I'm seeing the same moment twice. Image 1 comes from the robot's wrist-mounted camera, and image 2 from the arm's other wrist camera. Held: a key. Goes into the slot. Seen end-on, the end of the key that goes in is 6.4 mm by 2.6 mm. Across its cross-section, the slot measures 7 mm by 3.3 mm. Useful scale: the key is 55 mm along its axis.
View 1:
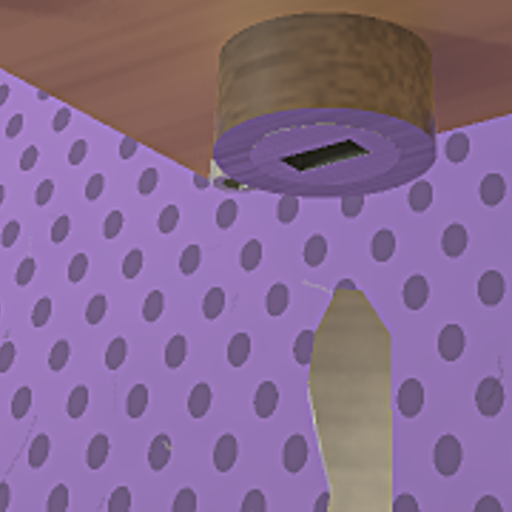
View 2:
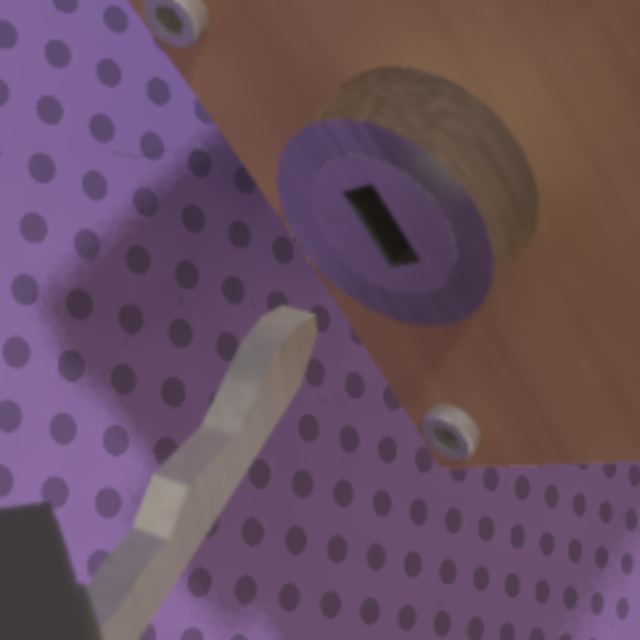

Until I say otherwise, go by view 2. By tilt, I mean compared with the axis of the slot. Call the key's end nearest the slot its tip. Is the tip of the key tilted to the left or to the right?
The tip is tilted to the left.
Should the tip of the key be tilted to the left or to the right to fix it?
The tip should be tilted to the right.
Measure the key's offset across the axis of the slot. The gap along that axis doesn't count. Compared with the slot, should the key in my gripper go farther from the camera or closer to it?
It should go closer to the camera.
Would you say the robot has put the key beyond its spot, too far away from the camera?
Yes
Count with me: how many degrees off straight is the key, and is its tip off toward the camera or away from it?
5 degrees, away from the camera.
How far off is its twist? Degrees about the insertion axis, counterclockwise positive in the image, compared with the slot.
-33
